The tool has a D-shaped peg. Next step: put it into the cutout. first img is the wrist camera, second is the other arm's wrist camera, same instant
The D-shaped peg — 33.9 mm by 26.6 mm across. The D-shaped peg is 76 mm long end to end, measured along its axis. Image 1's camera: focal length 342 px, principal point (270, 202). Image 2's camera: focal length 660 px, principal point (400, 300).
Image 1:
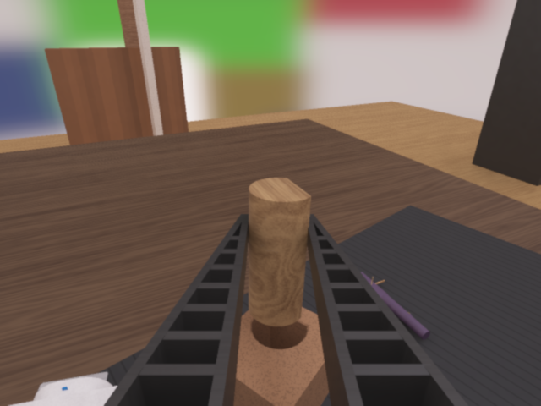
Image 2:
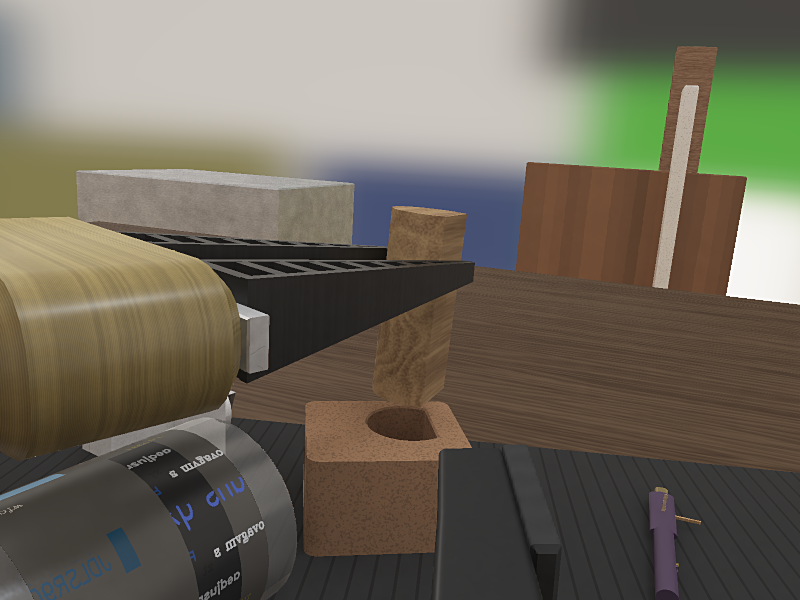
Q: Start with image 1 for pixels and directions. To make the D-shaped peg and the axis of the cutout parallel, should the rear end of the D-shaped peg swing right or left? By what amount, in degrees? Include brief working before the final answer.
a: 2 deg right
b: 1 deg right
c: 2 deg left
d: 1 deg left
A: Leading end at (276, 306)
50 mm back along its center line: (279, 233)
If it were straight, that would be at (277, 235)
The difference has a component of 2.6 px right
At about 1.84 px/mm, that's 2.6 / 1.84 = 1.4 mm
Its rear end leans asin(1.4 / 50) = 2° that way, so its leading end points left
So: c
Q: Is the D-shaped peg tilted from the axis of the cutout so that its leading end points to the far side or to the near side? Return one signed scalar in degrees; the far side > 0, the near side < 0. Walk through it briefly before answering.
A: If it were straight, the D-shaped peg would be seen about 47° from end-on
It's seen about 49° from end-on
Its rear end leans 49 - 47 = 2° to the far side, so its leading end points to the near side
So: -2
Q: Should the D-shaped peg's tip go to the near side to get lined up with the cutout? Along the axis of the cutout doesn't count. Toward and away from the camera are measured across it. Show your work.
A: Image 1: leading end at (276, 306), cutout at (279, 325)
Image 2: leading end at (411, 391), cutout at (407, 422)
Let g be the gap along the axis, d the offset away from image 1's camera, and s the offset to the right in image 1
s ≈ -1.9 mm
In image 1 it looks 10.9 mm out along the axis: 0.69 g + 0.72 d = 10.9
In image 2 it looks 0.8 mm across the axis (right is positive): 0.7 d + 0.71 s = 0.8
Solving: g = 12.6 mm, d = 3.1 mm
So: yes
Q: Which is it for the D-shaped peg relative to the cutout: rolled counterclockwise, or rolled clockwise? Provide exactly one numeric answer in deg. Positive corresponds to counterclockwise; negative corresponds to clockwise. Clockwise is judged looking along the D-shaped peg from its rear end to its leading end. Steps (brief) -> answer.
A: Across its leading end, its midline runs from (255, 311) to (296, 300)
Matched to the cutout, that would run from (263, 318) to (288, 294)
So it's rolled about 31° clockwise
So: -31
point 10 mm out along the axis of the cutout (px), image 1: (279, 313)
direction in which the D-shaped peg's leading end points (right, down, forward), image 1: [-0.03, 0.91, 0.40]
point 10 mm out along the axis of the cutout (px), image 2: (409, 400)
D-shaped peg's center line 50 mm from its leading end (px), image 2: (426, 276)
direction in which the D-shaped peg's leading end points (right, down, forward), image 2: [-0.11, 0.97, 0.21]
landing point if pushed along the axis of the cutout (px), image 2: (409, 419)
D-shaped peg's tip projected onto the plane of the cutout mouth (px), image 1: (276, 321)
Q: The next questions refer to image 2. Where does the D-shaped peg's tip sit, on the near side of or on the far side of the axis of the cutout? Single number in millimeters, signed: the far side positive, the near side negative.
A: 3.6
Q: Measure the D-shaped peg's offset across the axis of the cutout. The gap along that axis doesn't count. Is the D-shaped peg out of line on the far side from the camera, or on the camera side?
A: On the far side from the camera, 3.6 mm.
